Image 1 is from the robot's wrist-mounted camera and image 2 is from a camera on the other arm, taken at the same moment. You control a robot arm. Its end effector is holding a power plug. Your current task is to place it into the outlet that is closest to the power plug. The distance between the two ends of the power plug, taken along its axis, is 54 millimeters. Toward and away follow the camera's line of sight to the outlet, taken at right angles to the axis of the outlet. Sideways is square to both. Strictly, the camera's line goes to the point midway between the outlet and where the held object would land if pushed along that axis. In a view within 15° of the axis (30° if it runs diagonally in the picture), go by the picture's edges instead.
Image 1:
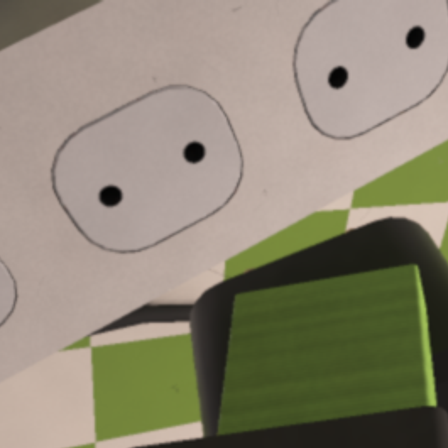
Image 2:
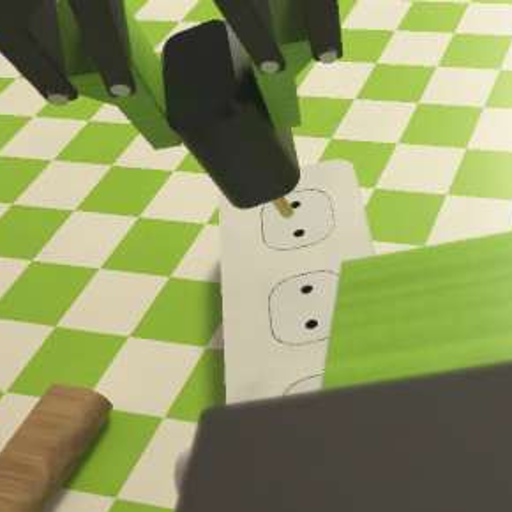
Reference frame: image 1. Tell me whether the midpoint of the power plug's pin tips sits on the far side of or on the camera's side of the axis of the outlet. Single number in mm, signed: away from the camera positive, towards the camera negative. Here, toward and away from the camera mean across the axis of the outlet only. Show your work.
Image 1: tip at (302, 257), outlet at (152, 174)
Image 2: tip at (284, 192), outlet at (309, 306)
Let g be the gap along the axis, d the offset away from image 1's camera, and s the offset to the right in image 1
s ≈ 13.8 mm
In image 1 it looks 24.3 mm out along the axis: 0.51 g + 0.86 d - 0.07 s = 24.3
In image 2 it looks 38.6 mm out along the axis: 0.74 g - 0.01 d + 0.67 s = 38.6
Solving: g = 39.7 mm, d = 5.8 mm
Answer: +5.8
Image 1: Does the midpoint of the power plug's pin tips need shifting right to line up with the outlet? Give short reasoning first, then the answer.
Tip at (302, 257), outlet at (152, 174)
Gap along the axis ≈ 39.6 mm
Pushed straight in, it lands at (223, 157)
Its miss has a component of 67.0 px right
Scale that way ≈ 4.87 px/mm
Offset = 67.0 / 4.87 = 13.8 mm
Answer: No
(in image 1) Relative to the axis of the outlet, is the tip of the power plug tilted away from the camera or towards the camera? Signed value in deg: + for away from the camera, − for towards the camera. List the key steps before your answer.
Tip at (302, 257)
10 mm back along its center line: (312, 287)
If it were straight, that would be at (326, 289)
The difference has a component of 8.4 px towards the camera
At about 4.37 px/mm, that's 8.4 / 4.37 = 1.9 mm
Its rear end leans asin(1.9 / 10) = 11° that way, so its tip points away from the camera
Answer: +11
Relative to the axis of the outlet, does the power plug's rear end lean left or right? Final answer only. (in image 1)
Left
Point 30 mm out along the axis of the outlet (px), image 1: (202, 252)
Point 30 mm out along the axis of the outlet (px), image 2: (284, 244)
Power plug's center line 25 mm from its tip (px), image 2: (249, 141)
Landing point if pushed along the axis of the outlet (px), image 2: (315, 278)
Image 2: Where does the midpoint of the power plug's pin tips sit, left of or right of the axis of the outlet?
Right
